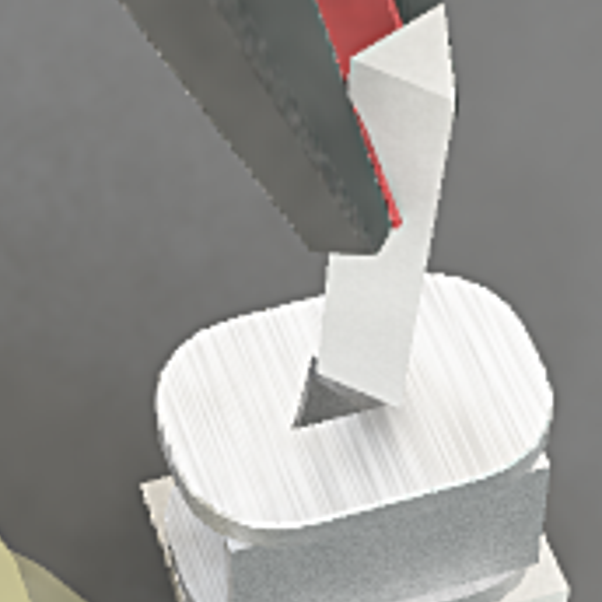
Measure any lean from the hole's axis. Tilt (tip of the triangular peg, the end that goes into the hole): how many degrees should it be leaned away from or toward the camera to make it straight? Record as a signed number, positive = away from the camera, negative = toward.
-13°
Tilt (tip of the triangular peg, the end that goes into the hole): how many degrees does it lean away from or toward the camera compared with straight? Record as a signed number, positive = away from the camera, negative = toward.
13°
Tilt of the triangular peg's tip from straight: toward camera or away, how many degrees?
Away, 13°
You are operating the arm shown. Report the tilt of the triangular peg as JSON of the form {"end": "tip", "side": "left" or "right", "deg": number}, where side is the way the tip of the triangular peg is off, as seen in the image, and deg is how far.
{"end": "tip", "side": "left", "deg": 3}
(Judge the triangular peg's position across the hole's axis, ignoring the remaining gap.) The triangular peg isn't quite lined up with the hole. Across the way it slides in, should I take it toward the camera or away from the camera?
toward
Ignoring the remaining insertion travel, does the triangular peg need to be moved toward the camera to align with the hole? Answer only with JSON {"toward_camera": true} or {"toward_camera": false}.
{"toward_camera": true}
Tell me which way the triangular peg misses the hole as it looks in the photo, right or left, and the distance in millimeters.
Right, 4.9 millimeters
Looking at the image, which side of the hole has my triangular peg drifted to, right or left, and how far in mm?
Right, 4.9 mm
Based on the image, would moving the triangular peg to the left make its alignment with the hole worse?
No
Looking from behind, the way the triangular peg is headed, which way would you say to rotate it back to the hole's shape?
Counterclockwise.
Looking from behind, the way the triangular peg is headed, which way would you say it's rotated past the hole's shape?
Clockwise.
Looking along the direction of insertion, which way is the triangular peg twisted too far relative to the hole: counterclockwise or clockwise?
clockwise
